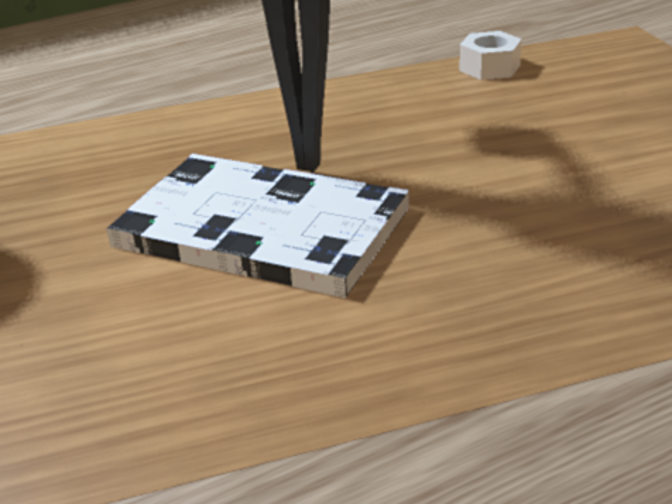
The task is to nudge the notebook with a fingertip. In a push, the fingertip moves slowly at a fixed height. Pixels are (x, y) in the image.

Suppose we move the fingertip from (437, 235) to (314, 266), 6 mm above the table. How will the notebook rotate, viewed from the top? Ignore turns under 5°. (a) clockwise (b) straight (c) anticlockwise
a
